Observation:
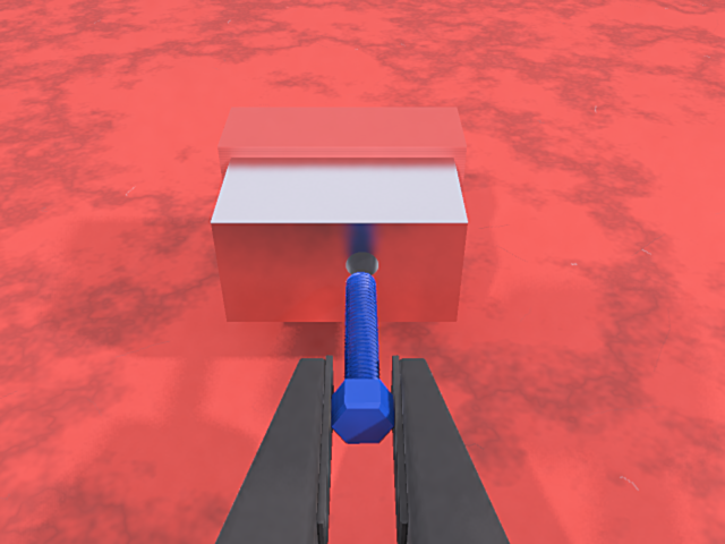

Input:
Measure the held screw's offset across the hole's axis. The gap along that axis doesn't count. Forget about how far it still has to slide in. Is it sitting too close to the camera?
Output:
No
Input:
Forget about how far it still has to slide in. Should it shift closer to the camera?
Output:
Yes
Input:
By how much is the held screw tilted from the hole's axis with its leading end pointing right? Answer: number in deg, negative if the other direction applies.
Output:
-0.6
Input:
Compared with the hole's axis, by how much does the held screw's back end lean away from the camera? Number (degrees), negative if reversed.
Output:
-0.8
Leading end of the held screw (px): x=360, y=283
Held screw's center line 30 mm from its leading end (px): x=362, y=400
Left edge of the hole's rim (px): x=345, y=265
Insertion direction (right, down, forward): [0.00, -0.61, 0.79]
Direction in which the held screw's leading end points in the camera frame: [-0.01, -0.60, 0.80]
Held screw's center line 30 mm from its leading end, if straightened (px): x=360, y=402
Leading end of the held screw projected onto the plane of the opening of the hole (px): x=360, y=274
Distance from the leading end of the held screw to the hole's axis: 2 mm
